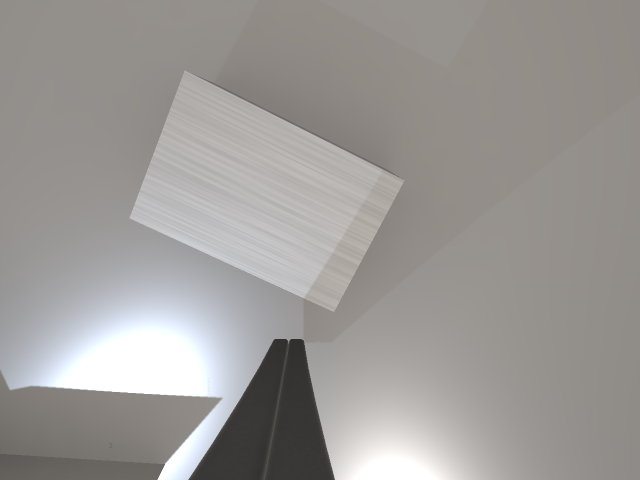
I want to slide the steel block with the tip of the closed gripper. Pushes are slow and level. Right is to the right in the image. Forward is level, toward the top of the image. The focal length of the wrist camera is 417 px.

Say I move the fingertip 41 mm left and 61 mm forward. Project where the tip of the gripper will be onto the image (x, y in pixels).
(118, 136)

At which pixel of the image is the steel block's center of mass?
(271, 192)

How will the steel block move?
It slides, and turns clockwise by about 25° (seen from above).

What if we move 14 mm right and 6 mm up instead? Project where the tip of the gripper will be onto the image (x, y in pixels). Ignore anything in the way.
(339, 376)

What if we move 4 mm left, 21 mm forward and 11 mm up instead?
(265, 309)
